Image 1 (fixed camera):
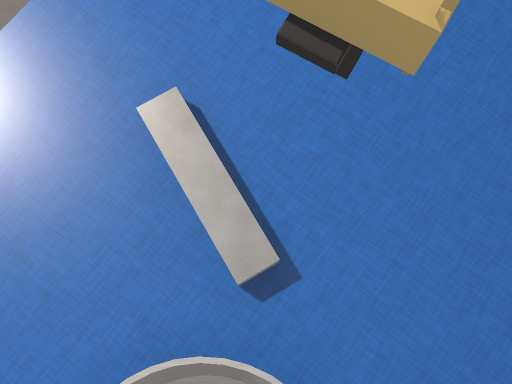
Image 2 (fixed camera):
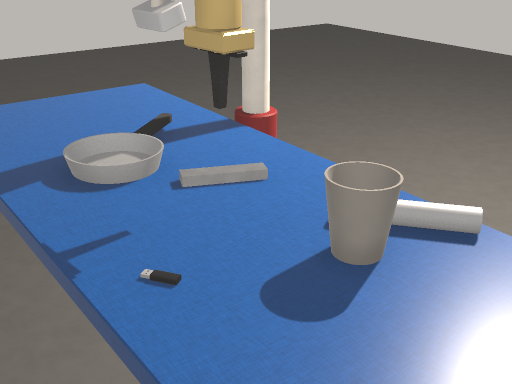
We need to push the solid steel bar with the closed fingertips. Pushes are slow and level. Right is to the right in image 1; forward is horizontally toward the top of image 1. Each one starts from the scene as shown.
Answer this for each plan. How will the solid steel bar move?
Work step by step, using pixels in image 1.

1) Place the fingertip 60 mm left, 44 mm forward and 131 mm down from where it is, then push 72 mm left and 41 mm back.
Center of mass: (206, 184)
Path: (221, 95) to (114, 150)
Looking along the push, its line passes 52 mm right of the center of mass.
Pushing on the right turns it counterclockwise.
Answer: It slides, and turns counterclockwise by about 40° (seen from above).

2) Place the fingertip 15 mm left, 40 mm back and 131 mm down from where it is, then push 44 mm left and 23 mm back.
Center of mass: (206, 184)
Path: (287, 213) to (220, 249)
Looking along the push, its line passes 43 mm left of the center of mass.
Pushing on the left turns it clockwise.
Answer: It slides, and turns clockwise by about 25° (seen from above).
